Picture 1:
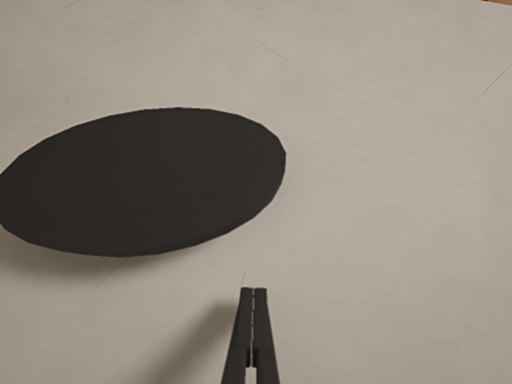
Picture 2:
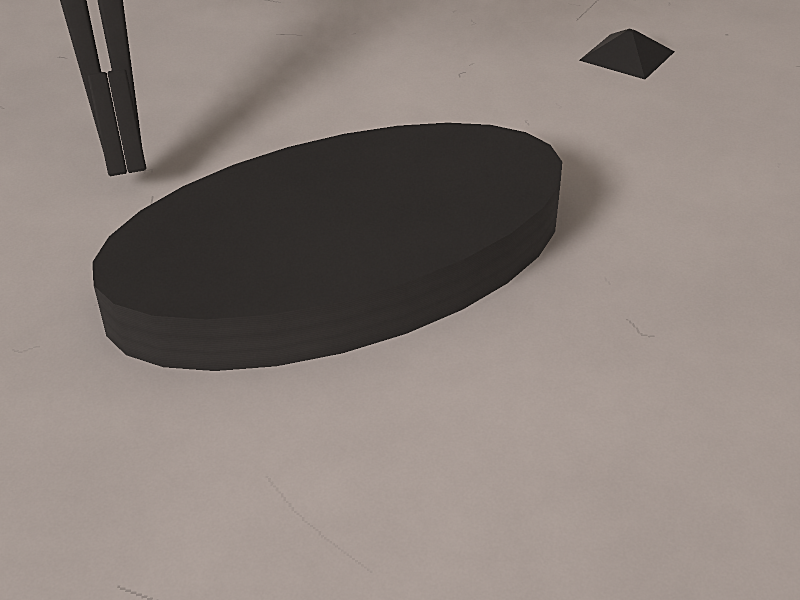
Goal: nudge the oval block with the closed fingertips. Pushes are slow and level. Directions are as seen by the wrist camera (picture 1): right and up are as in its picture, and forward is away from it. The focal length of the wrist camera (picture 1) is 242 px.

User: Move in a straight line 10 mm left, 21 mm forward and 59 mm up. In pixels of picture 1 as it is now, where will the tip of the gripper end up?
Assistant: (236, 177)

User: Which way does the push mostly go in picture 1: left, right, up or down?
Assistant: up

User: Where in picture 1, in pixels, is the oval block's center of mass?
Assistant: (151, 179)

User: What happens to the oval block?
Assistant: It slides, and turns counterclockwise by about 20° (seen from above).

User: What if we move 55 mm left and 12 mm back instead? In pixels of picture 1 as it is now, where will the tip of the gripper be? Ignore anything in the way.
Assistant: (130, 306)
